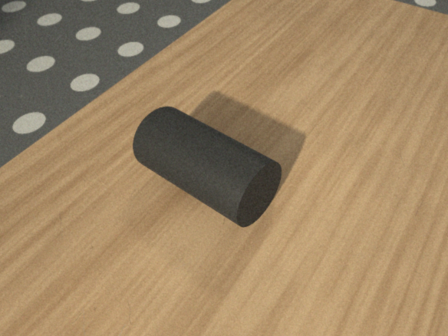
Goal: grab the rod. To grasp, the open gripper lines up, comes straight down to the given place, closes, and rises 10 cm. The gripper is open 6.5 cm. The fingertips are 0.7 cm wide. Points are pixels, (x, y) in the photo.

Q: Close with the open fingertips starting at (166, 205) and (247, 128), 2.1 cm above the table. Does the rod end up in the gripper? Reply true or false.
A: true
